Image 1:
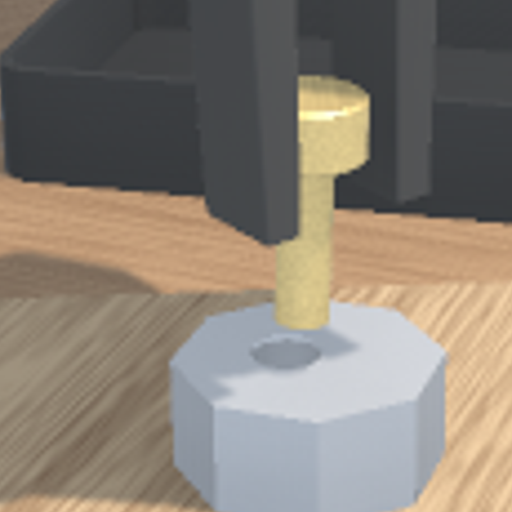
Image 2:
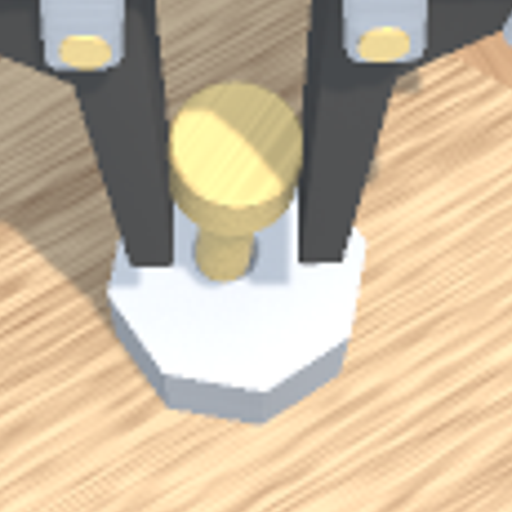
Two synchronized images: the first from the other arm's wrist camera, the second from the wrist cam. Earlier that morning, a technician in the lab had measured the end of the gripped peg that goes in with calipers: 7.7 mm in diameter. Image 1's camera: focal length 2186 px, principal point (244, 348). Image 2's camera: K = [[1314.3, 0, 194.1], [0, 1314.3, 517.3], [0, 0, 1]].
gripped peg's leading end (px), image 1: (301, 318)
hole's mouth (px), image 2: (225, 249)
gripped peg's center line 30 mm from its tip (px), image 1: (308, 113)
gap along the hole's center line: 7 mm
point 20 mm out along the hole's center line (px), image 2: (226, 187)
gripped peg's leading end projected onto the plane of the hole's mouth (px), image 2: (222, 276)
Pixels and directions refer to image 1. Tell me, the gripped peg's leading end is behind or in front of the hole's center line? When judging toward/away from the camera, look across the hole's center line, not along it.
in front
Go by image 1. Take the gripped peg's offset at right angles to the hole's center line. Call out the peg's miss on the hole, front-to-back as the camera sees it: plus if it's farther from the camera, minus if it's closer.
-4 mm
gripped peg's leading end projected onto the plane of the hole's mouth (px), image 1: (302, 363)
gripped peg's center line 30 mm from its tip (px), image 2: (235, 152)
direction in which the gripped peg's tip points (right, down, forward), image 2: [-0.03, 0.22, 0.97]
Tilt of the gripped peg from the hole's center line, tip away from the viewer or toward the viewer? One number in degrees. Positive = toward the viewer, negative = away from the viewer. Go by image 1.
2
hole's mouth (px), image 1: (286, 352)
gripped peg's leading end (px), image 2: (223, 256)
